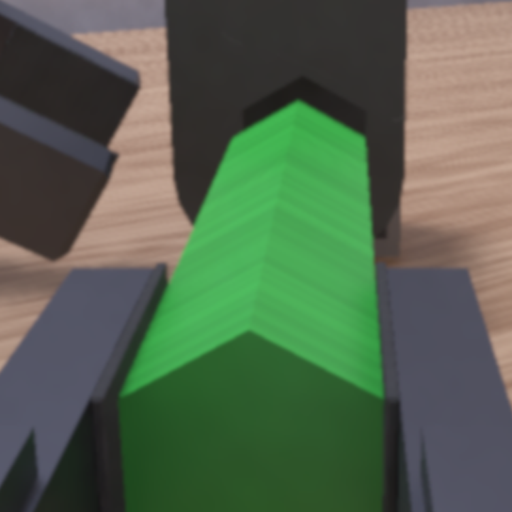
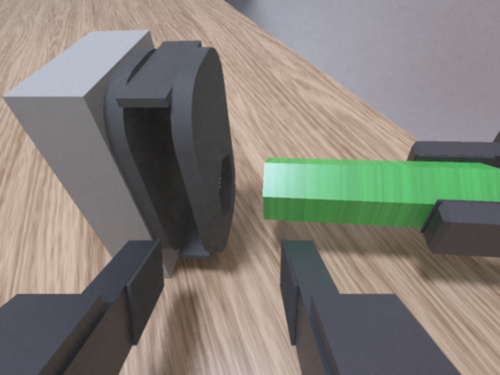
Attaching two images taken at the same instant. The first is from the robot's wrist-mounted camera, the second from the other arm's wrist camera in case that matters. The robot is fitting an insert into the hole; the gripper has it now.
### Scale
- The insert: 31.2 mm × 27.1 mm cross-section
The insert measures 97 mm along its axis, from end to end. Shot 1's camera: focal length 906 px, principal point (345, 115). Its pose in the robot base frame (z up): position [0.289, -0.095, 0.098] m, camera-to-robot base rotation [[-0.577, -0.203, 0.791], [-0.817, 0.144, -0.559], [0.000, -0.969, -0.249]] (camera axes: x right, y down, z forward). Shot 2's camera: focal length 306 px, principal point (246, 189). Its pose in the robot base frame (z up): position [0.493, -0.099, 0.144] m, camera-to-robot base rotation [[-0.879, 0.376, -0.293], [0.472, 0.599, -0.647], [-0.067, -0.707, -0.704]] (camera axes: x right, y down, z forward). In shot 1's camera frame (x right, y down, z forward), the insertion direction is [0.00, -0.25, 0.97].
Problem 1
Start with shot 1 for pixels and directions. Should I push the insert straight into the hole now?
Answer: Yes. It's lined up and straight, so guide it straight in.
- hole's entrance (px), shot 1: (303, 146)
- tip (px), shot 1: (299, 174)
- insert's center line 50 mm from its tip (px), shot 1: (283, 275)
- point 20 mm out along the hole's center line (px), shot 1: (299, 173)
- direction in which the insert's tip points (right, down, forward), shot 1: [0.00, -0.25, 0.97]
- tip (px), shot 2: (265, 187)
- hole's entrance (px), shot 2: (226, 185)
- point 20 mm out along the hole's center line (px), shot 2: (266, 187)
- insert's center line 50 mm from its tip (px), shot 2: (373, 191)
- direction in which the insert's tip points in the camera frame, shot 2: [-0.99, -0.04, 0.13]
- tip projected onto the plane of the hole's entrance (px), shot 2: (226, 186)
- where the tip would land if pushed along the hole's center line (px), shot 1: (303, 147)
